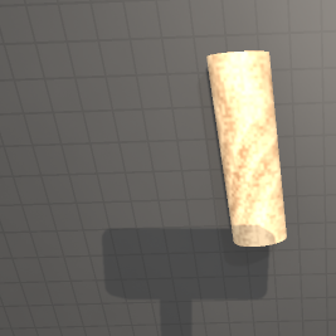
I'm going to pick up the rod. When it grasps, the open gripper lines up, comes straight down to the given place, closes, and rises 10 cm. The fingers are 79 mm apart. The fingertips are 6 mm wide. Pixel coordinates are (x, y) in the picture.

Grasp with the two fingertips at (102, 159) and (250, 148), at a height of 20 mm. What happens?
A finger hits the rod on the way in.
